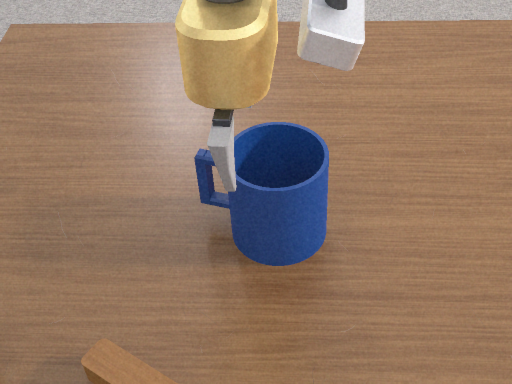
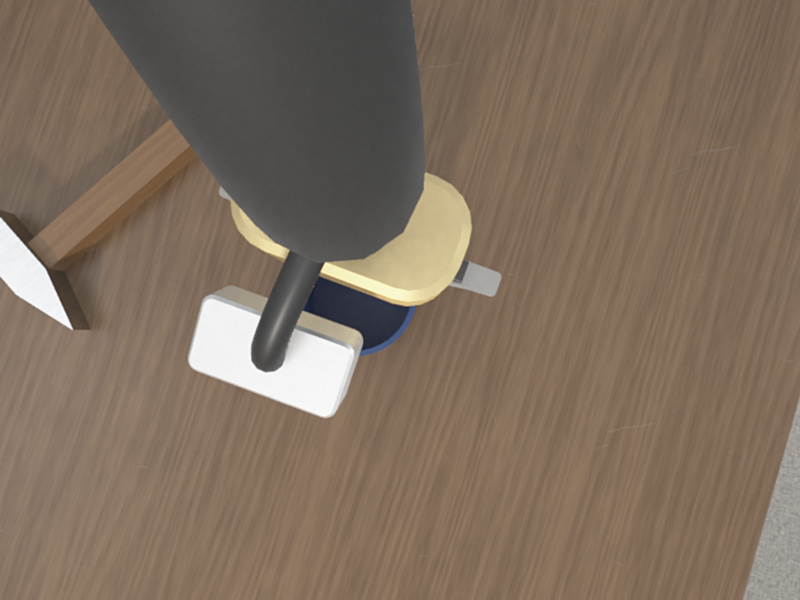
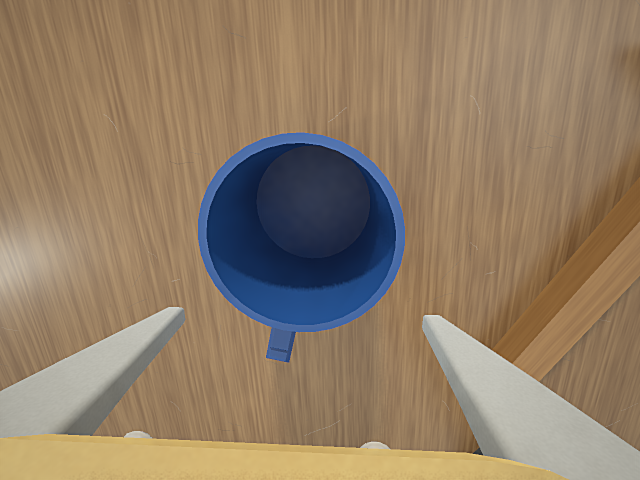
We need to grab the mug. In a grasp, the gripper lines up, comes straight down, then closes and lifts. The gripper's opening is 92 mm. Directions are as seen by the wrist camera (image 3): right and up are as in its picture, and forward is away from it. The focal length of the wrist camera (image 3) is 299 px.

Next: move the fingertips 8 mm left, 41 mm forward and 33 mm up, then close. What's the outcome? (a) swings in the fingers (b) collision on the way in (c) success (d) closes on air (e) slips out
b

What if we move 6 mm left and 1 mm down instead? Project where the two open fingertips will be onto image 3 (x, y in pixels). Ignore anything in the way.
(168, 316) and (406, 323)

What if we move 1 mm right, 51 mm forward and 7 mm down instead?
(228, 303) and (392, 308)

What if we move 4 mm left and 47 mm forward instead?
(215, 293) and (384, 298)

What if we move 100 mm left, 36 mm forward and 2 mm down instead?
(20, 300) and (197, 305)

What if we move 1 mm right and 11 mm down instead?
(186, 343) and (424, 351)

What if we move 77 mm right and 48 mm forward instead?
(363, 292) and (533, 297)

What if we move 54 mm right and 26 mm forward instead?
(323, 301) and (520, 306)
